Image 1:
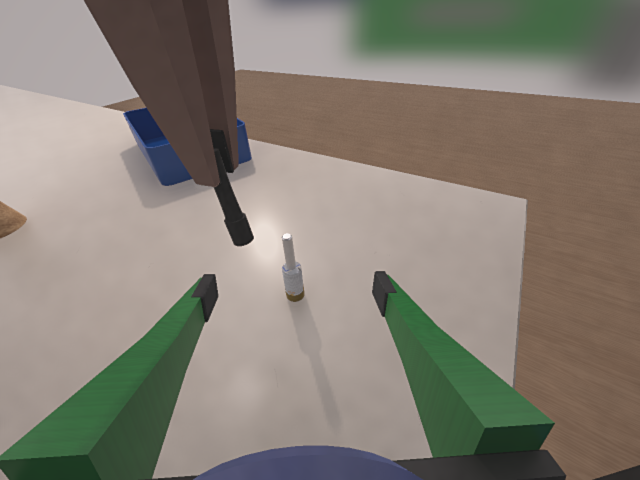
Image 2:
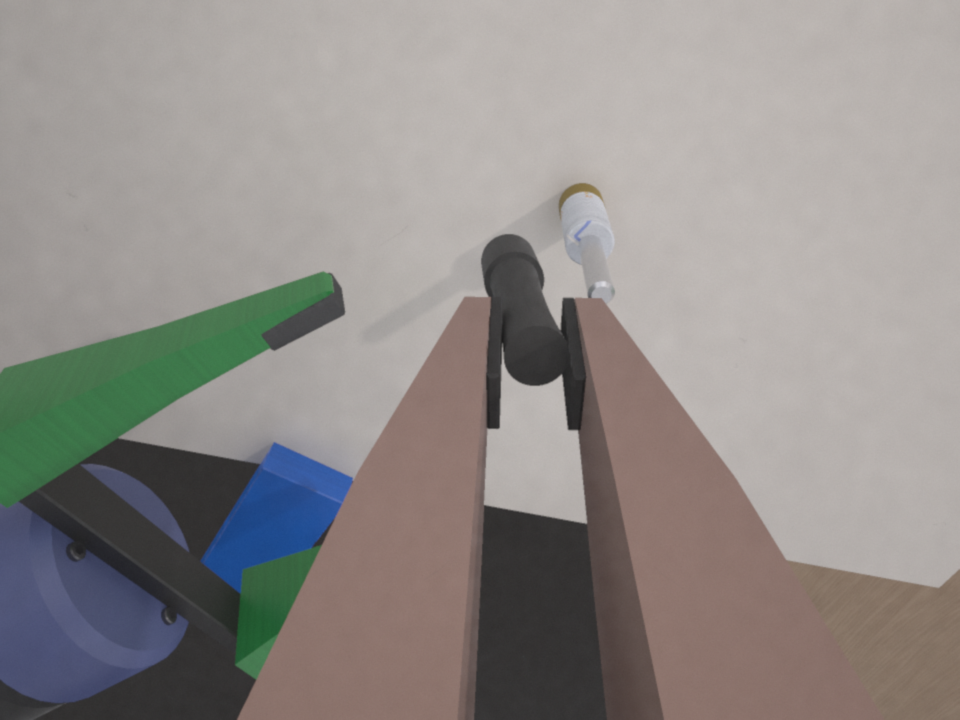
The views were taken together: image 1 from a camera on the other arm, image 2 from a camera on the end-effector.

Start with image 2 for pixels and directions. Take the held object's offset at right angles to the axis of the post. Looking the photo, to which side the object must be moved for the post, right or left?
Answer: Right
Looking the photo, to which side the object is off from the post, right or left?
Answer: Left
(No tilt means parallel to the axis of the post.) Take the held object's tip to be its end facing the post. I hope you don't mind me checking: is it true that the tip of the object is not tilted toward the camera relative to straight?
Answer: Yes
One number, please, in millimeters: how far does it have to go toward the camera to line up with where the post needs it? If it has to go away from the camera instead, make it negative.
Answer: -20.0 mm
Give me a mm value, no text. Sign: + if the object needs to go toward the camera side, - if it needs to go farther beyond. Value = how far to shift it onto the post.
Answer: -20.0
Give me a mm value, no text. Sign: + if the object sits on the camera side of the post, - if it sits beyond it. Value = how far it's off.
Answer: 20.0
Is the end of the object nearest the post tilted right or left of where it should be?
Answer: left
